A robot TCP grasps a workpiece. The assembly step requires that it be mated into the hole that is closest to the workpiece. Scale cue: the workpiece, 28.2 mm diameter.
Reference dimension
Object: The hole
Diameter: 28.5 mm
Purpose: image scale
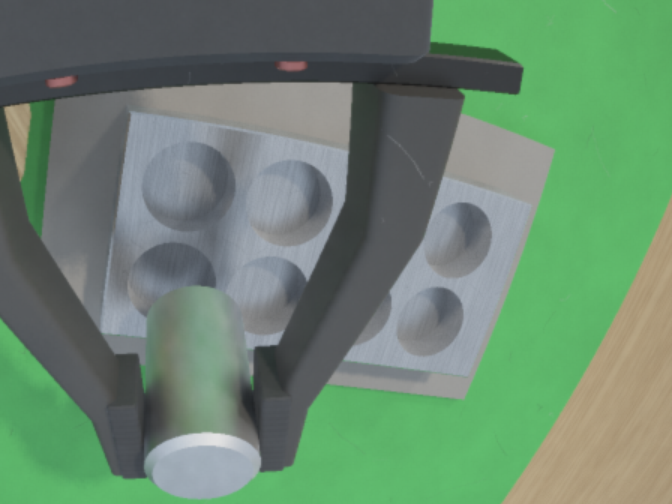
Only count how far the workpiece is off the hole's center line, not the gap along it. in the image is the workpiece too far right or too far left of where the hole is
too far right

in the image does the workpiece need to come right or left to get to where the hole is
left

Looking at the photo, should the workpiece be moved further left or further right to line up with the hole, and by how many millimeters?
Further left, 3.8 mm

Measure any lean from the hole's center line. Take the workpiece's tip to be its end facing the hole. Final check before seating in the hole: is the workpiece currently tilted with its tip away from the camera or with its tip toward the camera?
It is tilted with its tip 17° toward the camera.

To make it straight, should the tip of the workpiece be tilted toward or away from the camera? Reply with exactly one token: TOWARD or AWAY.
AWAY

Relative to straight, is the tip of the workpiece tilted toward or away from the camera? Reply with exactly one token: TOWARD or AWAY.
TOWARD

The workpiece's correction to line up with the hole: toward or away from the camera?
Toward

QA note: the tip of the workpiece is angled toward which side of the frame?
Right

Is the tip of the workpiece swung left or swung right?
It's swung right.

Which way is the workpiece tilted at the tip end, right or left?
Right
